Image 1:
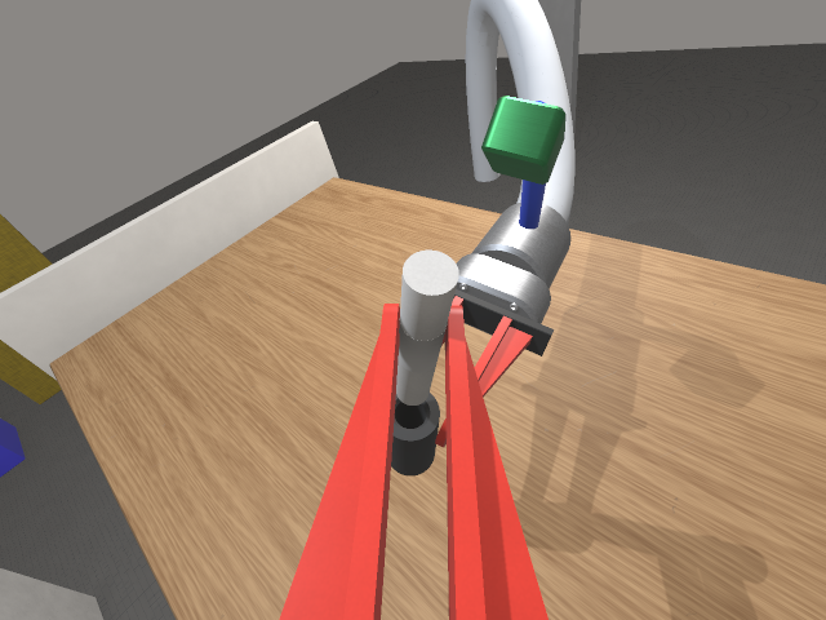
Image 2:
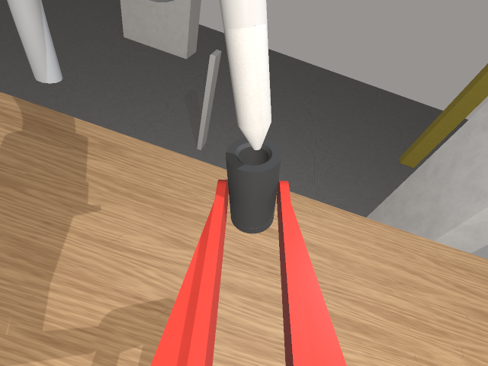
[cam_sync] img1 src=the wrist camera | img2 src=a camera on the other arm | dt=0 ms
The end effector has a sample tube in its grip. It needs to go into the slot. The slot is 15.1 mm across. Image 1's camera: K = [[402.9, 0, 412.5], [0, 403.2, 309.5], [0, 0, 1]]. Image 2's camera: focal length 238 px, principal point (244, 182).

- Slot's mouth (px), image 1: (410, 412)
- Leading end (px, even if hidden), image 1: (411, 399)
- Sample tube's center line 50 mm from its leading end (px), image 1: (418, 352)
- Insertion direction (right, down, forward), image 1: [0.00, 0.63, 0.78]
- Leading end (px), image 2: (257, 148)
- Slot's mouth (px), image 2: (253, 153)
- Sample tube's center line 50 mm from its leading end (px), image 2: (244, 19)
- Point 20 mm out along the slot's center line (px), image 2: (254, 116)
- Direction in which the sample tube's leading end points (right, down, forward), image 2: [0.12, 0.76, 0.64]
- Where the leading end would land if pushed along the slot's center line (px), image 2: (256, 157)
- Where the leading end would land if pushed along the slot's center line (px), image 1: (411, 405)
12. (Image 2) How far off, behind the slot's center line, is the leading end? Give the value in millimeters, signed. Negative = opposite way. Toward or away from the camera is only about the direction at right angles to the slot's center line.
-3.2
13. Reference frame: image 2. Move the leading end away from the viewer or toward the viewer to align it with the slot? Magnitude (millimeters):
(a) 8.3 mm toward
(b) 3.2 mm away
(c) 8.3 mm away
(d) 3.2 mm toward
b
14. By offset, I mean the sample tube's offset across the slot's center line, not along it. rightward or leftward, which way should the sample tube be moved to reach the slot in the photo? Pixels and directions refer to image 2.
leftward
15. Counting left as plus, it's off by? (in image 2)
-1.6 mm
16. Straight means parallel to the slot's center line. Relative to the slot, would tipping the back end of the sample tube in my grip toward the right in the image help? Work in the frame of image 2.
Yes
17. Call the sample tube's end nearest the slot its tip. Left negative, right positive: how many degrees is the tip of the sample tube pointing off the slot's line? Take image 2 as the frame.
6°
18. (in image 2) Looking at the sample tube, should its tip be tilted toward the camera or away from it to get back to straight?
away
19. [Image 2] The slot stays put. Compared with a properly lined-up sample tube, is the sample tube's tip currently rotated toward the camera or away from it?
The tip is rotated 5° toward the camera.
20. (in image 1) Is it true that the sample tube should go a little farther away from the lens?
No
